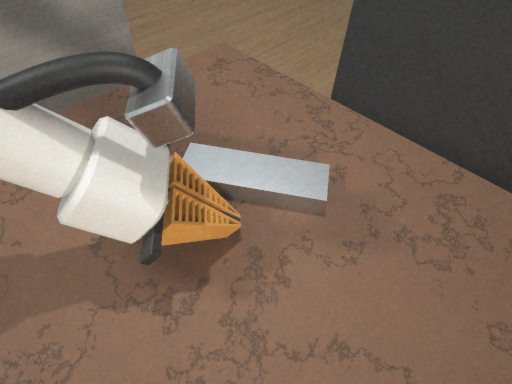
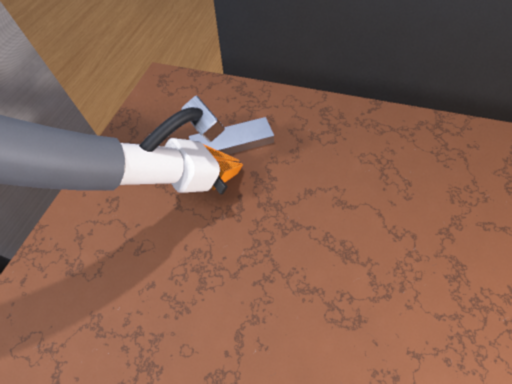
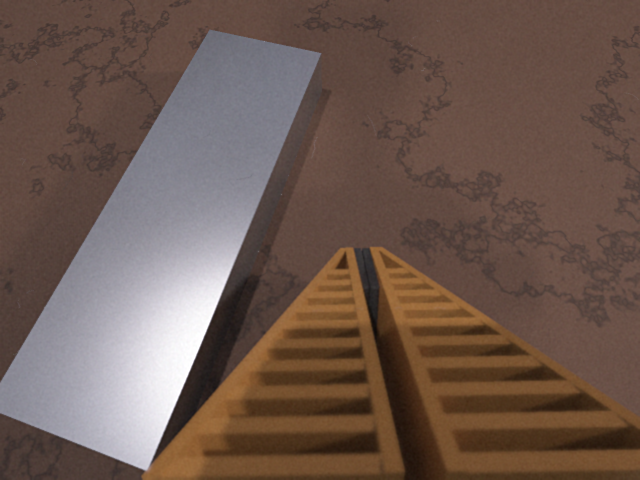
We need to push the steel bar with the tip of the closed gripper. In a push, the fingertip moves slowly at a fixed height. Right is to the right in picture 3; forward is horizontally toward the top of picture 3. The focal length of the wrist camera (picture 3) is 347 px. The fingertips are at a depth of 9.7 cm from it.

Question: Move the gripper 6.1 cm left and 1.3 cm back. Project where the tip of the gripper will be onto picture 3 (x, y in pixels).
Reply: (135, 322)

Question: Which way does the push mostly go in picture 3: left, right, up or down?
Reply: left

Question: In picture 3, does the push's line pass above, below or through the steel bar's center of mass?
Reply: Below it

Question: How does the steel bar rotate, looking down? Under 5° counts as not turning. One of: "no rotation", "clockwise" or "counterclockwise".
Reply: clockwise

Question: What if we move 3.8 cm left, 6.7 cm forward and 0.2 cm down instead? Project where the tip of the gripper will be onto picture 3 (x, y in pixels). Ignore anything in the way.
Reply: (244, 94)

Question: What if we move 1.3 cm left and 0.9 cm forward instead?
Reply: (314, 245)

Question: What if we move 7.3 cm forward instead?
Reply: (351, 76)
